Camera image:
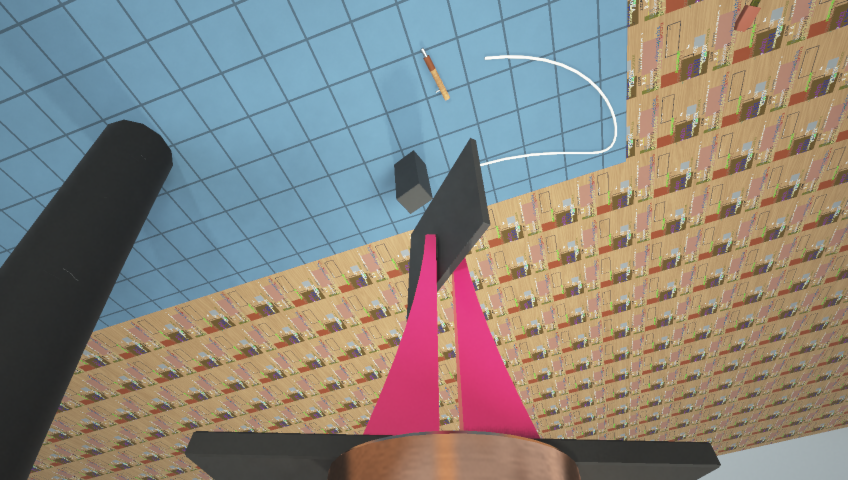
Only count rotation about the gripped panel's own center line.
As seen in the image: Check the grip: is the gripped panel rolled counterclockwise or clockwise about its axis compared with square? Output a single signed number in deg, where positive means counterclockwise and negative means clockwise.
-23

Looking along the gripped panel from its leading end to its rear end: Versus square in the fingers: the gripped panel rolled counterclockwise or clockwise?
Counterclockwise

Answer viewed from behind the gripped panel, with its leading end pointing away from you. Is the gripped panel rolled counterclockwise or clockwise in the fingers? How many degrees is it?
Clockwise, 23°

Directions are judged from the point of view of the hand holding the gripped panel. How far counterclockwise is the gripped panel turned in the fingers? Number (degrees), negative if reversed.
-23
